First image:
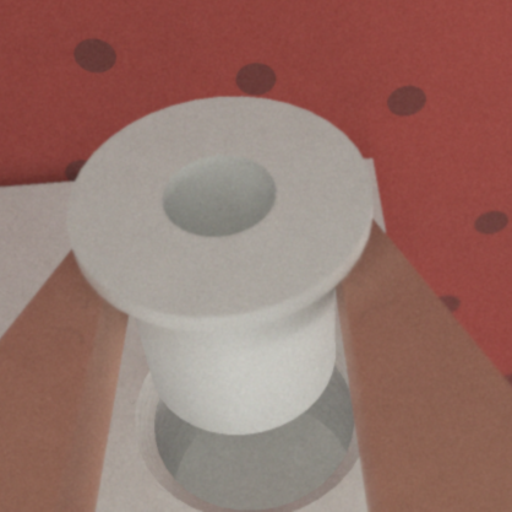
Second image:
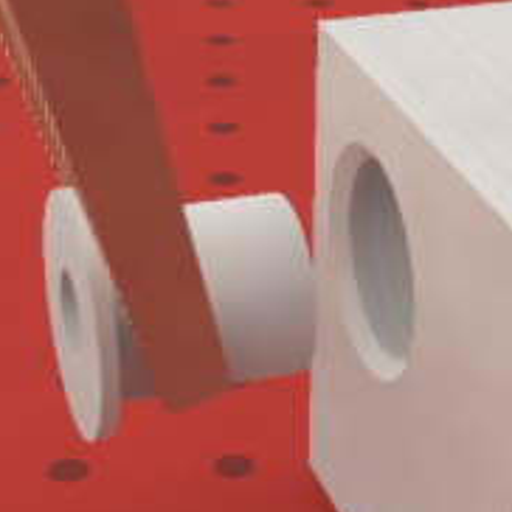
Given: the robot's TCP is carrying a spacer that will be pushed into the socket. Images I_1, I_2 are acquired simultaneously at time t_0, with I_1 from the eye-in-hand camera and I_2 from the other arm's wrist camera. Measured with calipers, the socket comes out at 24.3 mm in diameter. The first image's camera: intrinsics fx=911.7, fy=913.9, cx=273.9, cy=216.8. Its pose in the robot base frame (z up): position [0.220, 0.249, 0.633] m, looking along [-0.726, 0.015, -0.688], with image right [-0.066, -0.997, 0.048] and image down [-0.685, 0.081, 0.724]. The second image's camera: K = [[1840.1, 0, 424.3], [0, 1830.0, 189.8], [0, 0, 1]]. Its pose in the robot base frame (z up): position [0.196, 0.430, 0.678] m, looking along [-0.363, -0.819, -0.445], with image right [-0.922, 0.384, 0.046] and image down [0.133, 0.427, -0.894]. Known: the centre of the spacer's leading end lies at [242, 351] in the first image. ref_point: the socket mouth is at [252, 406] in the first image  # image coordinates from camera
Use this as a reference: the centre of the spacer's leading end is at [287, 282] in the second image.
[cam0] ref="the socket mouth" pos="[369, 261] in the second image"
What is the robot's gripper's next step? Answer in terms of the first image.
It's lined up and straight, so guide it straight in.
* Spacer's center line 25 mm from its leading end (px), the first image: [219, 194]
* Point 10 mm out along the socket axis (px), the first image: [245, 358]
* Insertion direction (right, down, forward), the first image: [0.06, 0.69, 0.73]
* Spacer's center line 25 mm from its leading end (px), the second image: [71, 315]
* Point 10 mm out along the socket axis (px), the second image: [287, 274]
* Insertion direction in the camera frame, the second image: [0.92, -0.13, 0.36]
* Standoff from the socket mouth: 10 mm
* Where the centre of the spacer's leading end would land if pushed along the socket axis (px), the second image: [369, 269]
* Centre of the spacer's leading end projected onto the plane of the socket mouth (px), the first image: [249, 400]
